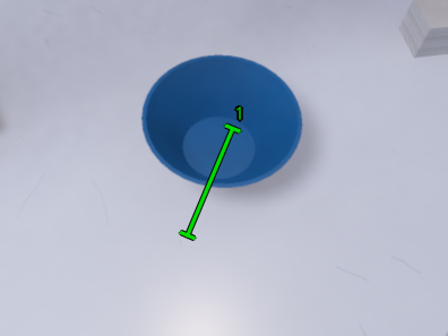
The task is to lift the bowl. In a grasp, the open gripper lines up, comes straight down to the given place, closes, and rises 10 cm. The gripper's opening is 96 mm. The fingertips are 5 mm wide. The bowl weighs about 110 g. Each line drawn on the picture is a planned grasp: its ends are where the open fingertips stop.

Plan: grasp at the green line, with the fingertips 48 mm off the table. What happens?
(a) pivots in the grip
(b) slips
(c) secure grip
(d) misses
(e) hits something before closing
a
